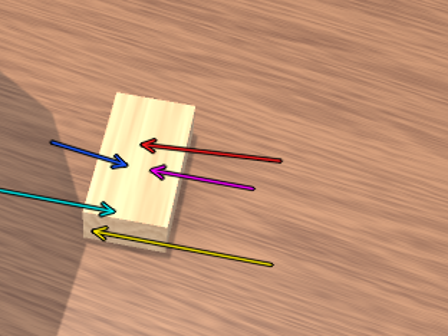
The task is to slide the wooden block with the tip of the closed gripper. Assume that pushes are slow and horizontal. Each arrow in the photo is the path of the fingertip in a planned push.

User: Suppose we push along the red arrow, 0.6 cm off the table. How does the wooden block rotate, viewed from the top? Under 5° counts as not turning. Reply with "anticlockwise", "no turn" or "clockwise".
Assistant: anticlockwise
